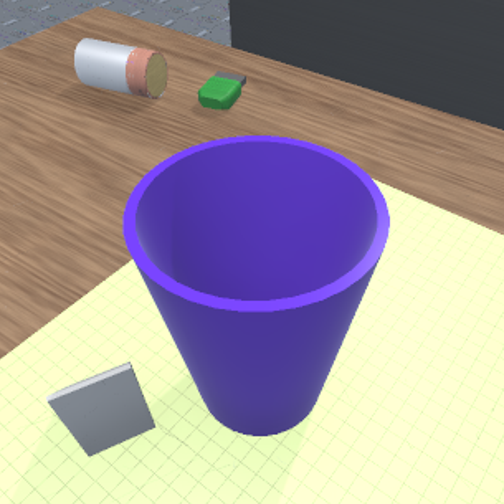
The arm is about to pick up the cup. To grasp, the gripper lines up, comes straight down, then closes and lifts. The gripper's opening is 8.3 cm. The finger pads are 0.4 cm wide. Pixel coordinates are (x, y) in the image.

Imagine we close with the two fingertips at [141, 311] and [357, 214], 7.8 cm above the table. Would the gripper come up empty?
No
